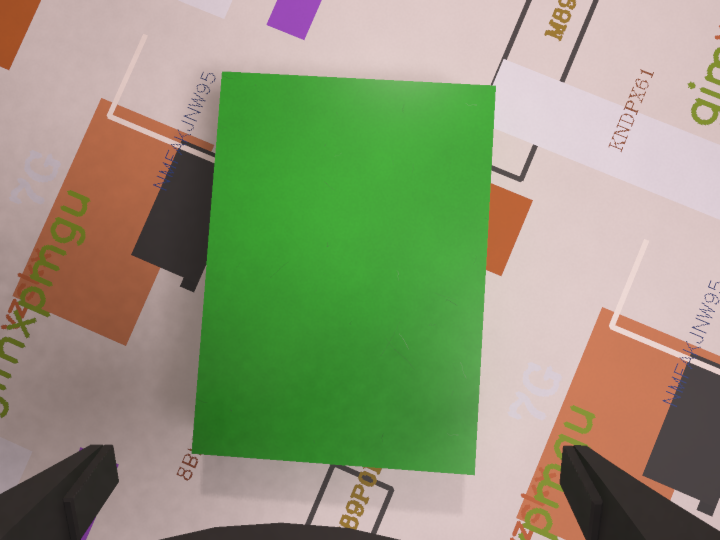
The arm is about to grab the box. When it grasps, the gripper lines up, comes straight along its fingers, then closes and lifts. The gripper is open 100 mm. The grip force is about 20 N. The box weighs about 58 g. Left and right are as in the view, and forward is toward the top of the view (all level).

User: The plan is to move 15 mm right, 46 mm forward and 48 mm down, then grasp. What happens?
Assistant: A finger hits the box on the way in.

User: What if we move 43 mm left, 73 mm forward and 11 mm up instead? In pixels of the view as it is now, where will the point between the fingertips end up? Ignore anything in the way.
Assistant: (134, 131)
